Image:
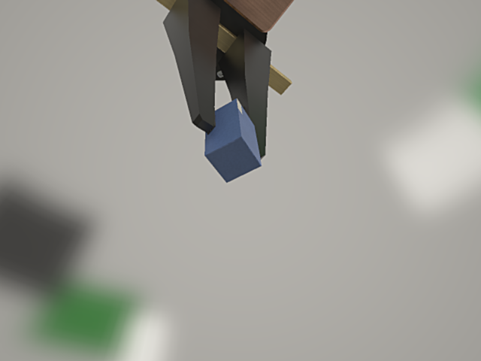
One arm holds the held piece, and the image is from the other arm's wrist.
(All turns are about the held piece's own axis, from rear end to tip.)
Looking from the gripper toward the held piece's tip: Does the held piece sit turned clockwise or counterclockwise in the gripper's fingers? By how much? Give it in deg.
22 degrees counterclockwise

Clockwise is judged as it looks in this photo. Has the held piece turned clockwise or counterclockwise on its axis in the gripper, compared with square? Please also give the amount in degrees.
22 degrees clockwise
